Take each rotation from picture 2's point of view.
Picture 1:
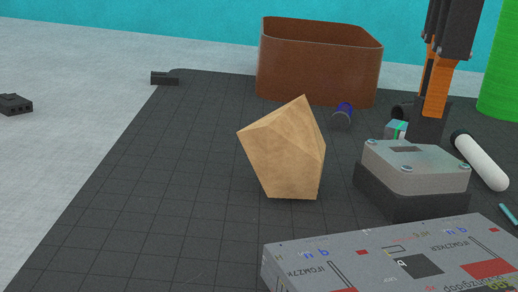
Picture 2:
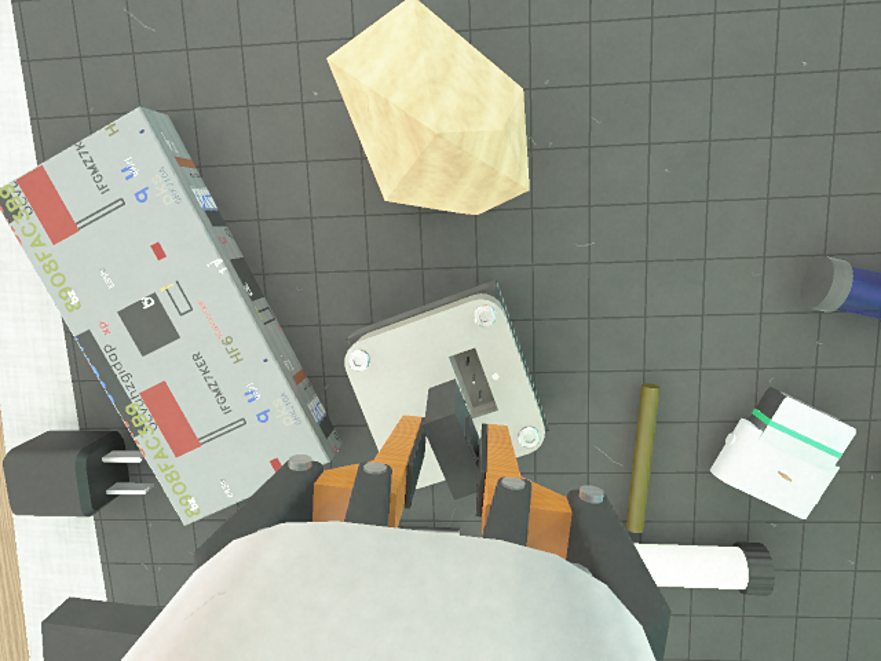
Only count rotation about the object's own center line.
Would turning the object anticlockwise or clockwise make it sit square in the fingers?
clockwise

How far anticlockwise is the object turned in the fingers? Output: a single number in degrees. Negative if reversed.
26
